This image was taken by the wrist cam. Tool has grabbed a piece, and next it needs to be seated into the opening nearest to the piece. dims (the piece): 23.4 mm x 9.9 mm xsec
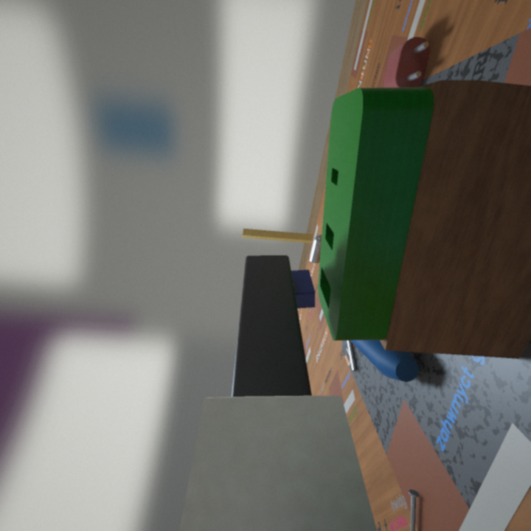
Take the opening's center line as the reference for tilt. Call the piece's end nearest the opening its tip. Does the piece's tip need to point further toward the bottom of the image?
Yes

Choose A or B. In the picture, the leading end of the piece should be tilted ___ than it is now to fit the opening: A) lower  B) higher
A

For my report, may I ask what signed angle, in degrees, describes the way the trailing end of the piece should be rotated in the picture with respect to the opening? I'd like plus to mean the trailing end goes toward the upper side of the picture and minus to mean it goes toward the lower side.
+3°
